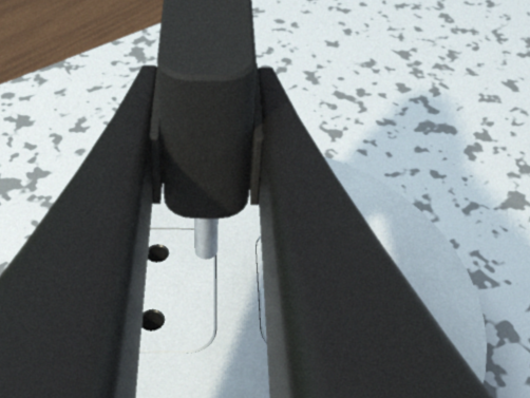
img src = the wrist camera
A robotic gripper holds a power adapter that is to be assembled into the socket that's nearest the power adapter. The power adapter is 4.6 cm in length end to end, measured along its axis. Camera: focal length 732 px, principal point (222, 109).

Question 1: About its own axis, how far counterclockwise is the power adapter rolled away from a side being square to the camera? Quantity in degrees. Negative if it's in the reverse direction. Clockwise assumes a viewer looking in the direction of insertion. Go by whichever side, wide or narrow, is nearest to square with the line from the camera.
0
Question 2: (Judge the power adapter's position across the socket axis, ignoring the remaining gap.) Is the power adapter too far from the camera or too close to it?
Too close to the camera, by 6.0 mm.
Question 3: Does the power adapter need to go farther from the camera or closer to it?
Farther from the camera, by 6.0 mm.
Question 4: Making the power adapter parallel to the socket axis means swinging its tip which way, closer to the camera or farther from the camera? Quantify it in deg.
Closer, 1°
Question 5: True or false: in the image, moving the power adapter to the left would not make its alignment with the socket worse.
True
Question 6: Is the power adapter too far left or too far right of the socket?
right
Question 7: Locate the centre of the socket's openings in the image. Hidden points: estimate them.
(154, 285)
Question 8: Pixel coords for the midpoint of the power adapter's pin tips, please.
(206, 215)
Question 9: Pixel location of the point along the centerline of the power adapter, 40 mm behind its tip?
(207, 48)
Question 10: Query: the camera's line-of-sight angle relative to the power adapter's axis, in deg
43°
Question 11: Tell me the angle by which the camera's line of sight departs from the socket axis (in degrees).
39°
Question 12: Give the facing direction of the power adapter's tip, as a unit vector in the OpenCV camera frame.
[-0.02, 0.78, 0.62]
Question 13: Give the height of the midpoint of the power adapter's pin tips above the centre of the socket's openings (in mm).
28.8 mm
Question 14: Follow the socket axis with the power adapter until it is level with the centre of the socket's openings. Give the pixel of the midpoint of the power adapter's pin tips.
(205, 304)
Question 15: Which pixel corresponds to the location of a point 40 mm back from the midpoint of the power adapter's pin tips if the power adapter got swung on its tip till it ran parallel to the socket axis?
(208, 47)
